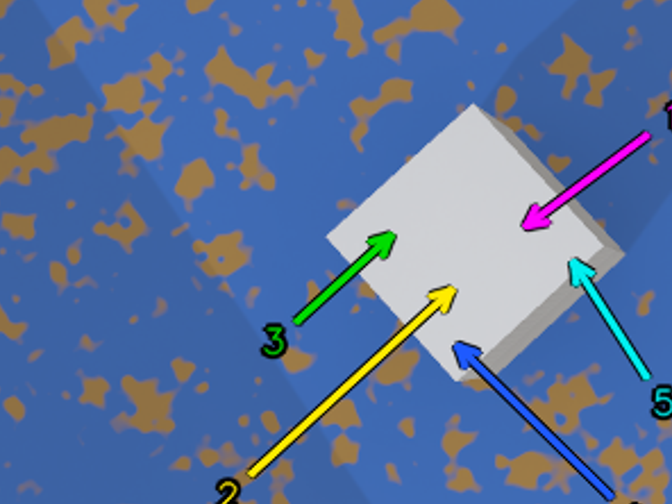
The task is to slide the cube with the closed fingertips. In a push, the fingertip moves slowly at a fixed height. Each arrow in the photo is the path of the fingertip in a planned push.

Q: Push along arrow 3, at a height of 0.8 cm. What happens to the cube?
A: It slides, and turns clockwise by about 30° (seen from above).
